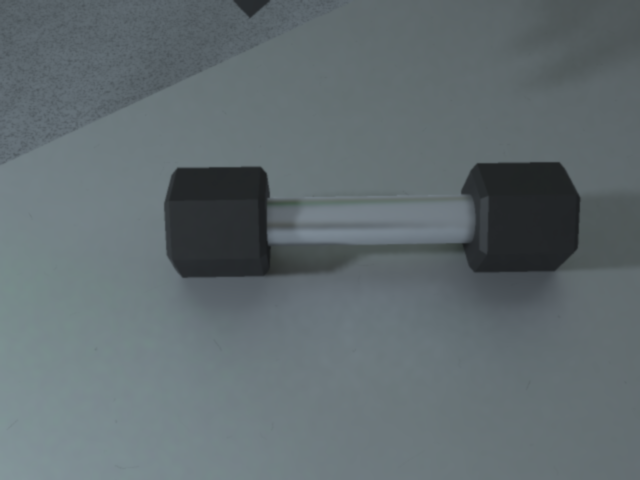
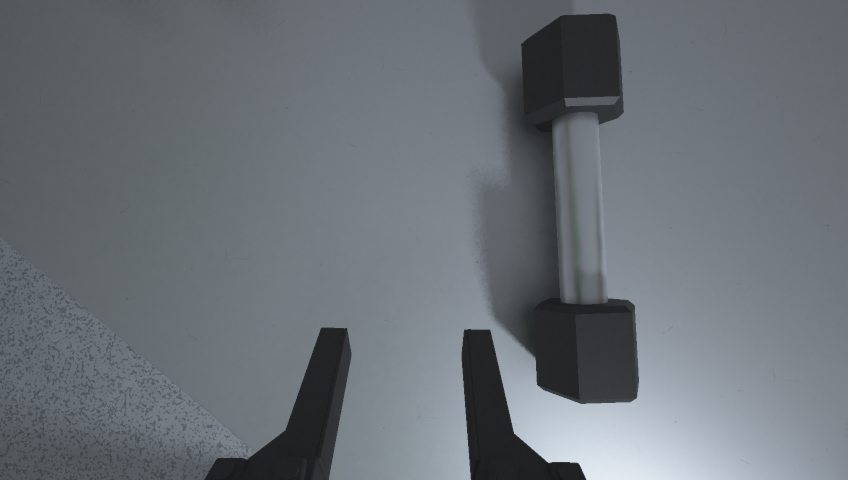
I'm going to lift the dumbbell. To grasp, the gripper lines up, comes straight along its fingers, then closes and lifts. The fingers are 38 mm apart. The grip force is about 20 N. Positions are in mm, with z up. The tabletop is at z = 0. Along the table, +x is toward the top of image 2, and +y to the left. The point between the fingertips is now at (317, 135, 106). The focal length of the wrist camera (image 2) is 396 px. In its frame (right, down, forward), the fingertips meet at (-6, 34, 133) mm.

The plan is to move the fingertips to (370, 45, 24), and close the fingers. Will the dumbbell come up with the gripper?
Yes
